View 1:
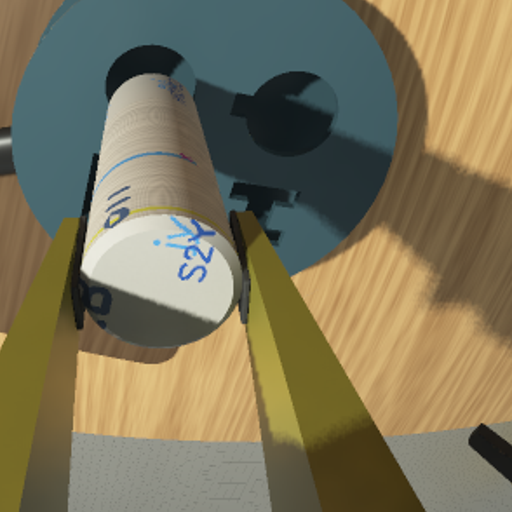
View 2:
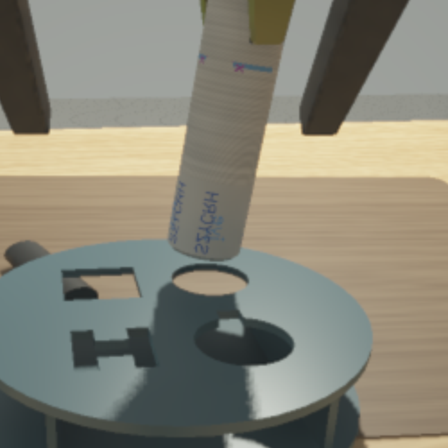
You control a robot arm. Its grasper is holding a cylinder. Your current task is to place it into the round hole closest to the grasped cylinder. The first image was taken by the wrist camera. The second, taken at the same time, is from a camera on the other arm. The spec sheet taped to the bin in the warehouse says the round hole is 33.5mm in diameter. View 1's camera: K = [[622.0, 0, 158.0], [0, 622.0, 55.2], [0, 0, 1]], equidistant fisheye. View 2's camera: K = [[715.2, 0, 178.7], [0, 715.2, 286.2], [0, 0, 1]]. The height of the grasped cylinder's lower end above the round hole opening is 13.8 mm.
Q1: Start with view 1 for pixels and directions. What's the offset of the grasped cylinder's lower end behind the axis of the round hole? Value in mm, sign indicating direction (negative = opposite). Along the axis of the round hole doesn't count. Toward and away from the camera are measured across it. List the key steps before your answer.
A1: View 1: leading end at (151, 115), round hole at (150, 87)
View 2: leading end at (202, 249), round hole at (210, 278)
Let g be the gap along the axis, d the offset away from view 1's camera, and s the offset to the right in view 1
s ≈ 0.1 mm
In view 1 it looks 9.6 mm out along the axis: 0.4 g + 0.92 d = 9.6
In view 2 it looks 11.8 mm out along the axis: 0.92 g - 0.19 d - 0.36 s = 11.8
Solving: g = 13.8 mm, d = 4.4 mm
=> 4.4

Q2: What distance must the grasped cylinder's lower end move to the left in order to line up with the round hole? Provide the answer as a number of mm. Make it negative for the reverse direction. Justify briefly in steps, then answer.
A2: Leading end at (151, 115), round hole at (150, 87)
Gap along the axis ≈ 13.8 mm
Pushed straight in, it lands at (151, 98)
Its miss has a component of 0.3 px to the right
Scale that way ≈ 2.72 px/mm
Offset = 0.3 / 2.72 = 0.1 mm
=> 0.1

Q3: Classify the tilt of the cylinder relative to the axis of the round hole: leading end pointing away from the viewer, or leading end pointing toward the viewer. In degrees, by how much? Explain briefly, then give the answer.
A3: If it were straight, the cylinder would be seen about 26° from end-on
It's seen about 18° from end-on
Its back end leans 26 - 18 = 8° toward the viewer, so its leading end points away from the viewer
=> away, 8 degrees
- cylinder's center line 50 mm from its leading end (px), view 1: (154, 171)
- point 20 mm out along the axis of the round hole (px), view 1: (151, 111)
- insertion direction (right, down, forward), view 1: [-0.02, -0.35, 0.94]
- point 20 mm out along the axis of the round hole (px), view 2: (212, 234)
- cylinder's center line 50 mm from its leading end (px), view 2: (225, 131)
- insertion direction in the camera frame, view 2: [-0.03, 0.91, 0.42]
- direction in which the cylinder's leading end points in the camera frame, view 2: [-0.17, 0.92, 0.36]
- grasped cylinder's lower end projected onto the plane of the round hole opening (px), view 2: (201, 279)

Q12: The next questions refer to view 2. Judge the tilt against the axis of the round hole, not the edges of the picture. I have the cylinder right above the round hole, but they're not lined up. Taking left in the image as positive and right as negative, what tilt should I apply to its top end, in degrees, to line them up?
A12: 8°

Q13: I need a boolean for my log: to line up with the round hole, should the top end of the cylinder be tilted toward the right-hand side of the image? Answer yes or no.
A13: no

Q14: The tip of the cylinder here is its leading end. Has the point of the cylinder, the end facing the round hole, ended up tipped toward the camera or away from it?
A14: Toward the camera

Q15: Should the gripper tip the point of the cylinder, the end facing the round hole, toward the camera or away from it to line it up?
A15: Away from it
